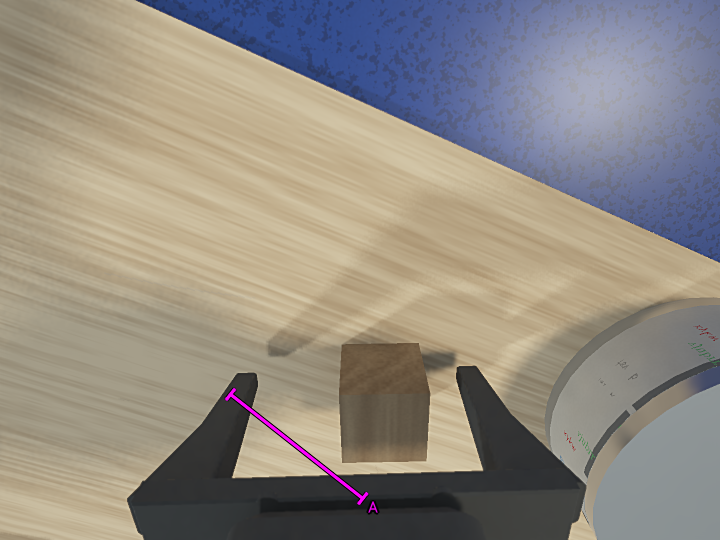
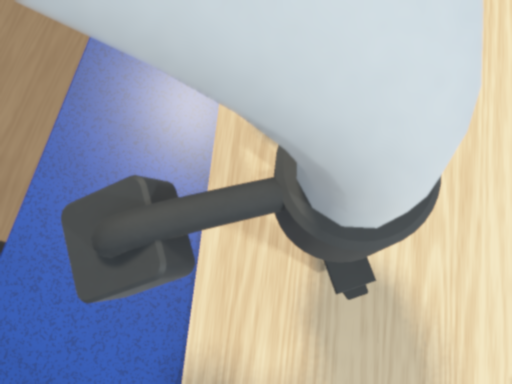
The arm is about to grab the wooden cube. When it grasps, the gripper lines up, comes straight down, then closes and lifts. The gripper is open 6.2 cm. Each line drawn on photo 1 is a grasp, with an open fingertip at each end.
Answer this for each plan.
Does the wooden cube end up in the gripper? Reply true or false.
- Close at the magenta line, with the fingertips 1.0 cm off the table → false
